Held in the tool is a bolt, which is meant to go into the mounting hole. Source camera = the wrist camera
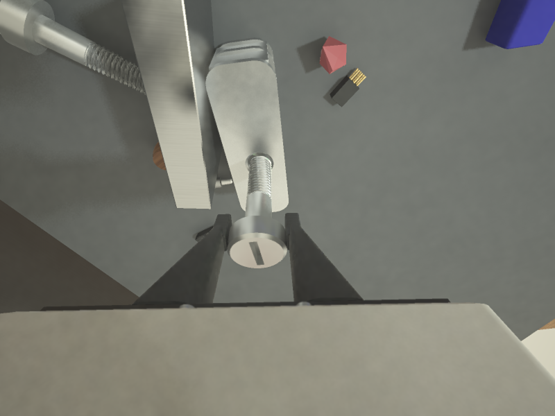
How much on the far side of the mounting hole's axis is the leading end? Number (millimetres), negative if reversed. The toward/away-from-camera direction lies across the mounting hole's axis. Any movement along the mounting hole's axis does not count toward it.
-0.5
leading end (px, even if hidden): (260, 164)
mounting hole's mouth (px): (259, 164)
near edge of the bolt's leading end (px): (260, 156)
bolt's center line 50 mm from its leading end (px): (258, 216)
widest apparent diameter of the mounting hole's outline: 24 px
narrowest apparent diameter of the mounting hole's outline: 20 px
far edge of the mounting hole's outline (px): (259, 173)
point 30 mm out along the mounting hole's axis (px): (259, 192)
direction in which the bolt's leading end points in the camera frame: [-0.02, -0.71, 0.70]
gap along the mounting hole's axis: 1.4 mm
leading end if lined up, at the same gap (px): (259, 165)
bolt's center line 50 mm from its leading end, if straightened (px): (260, 216)
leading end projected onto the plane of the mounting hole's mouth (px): (260, 163)
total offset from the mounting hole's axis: 0.9 mm
